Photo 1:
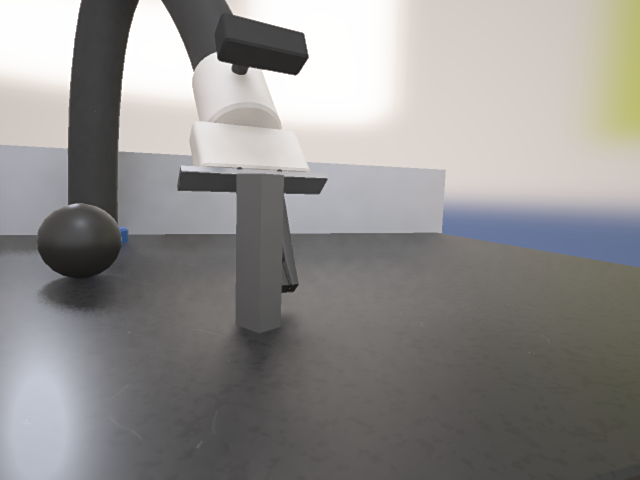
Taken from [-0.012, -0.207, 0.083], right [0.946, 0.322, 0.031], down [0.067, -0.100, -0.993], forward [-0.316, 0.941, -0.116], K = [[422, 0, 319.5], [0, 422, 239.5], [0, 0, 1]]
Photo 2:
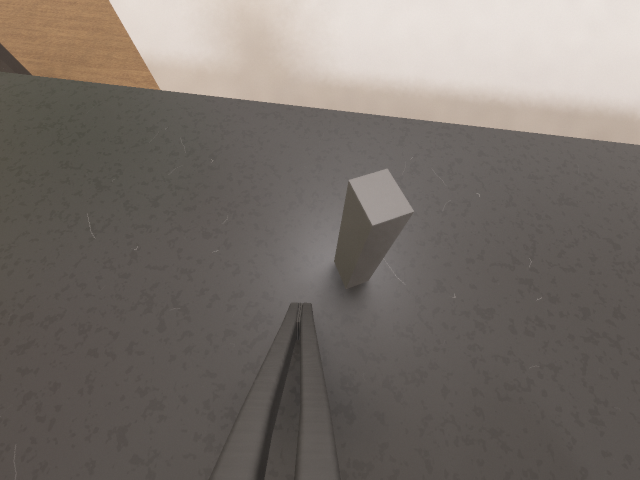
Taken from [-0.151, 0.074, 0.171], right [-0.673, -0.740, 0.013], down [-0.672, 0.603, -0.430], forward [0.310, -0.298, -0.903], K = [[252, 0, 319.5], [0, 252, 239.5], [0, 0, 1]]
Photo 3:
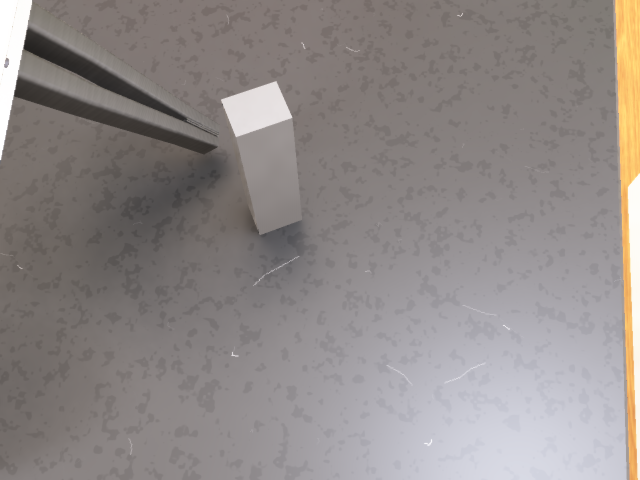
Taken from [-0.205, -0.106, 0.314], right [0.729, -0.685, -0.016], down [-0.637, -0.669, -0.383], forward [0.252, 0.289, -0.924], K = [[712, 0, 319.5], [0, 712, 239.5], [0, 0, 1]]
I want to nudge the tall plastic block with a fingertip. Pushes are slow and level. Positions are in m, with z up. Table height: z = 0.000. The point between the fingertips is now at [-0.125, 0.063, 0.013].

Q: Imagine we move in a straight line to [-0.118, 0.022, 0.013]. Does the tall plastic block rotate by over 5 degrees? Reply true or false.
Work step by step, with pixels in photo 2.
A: The push goes from [301, 311] to [341, 261].
In photo 2, it goes mostly up.
The center of mass is at [361, 244]. Projected to the push's height, it's at [353, 264].
The push's line passes left of the center of mass.
Pushing up, left of the center of mass, turns it clockwise.
Answer: true

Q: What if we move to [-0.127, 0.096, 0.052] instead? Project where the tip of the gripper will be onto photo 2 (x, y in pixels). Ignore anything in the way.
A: [240, 351]
